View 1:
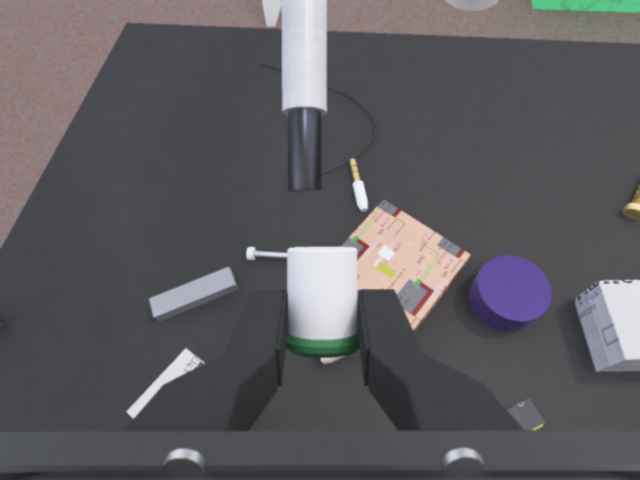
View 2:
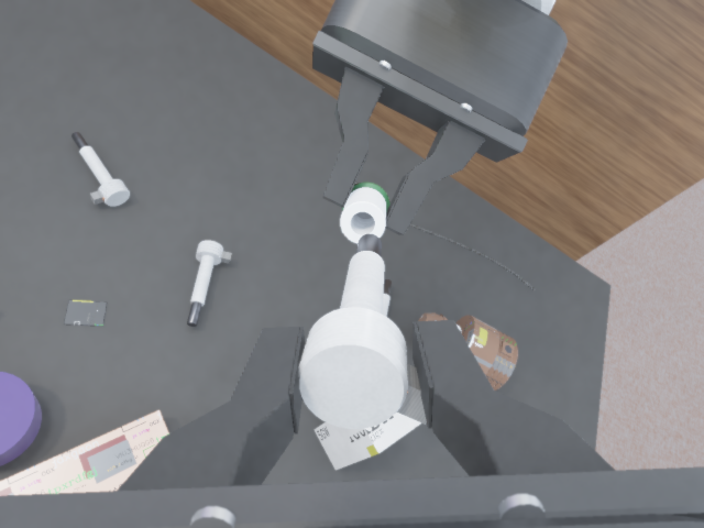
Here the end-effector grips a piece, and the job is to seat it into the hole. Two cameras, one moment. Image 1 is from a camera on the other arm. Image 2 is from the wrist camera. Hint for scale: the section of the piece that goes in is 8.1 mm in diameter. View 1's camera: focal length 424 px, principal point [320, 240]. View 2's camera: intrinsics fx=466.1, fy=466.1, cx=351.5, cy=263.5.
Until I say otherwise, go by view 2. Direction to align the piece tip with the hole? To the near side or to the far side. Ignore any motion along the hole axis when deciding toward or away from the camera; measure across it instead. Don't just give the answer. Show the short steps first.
View 2: leading end at [369, 244], hole at [362, 223]
View 1: leading end at [305, 191], hole at [322, 248]
Let g be the gap along the axis, d the offset away from view 2's camera, and s the offset to the right in view 2
s ≈ 3.6 mm
In view 2 it looks 6.5 mm out along the axis: 0.33 g + 0.94 d - 0.03 s = 6.5
In view 1 it looks 13.7 mm out along the axis: 1.0 g + 0.04 d - 0.01 s = 13.7
Solving: g = 13.6 mm, d = 2.2 mm
Answer: near side
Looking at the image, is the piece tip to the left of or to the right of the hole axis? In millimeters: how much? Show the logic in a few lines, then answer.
Leading end at [369, 244], hole at [362, 223]
Gap along the axis ≈ 13.7 mm
Pushed straight in, it lands at [371, 230]
Its miss has a component of 9.8 px right
Scale that way ≈ 2.72 px/mm
Offset = 9.8 / 2.72 = 3.6 mm
Answer: 3.6 mm right
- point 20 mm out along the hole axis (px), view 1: [321, 164]
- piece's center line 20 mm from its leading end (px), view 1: [304, 108]
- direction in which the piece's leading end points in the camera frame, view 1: [0.00, 1.00, 0.02]
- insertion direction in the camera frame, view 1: [0.00, 1.00, 0.02]
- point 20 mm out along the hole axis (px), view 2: [359, 243]
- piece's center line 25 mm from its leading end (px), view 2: [365, 275]
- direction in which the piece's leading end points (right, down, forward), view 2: [0.08, -0.40, 0.91]
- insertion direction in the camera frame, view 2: [0.08, -0.40, 0.91]
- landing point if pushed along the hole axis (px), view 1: [305, 248]
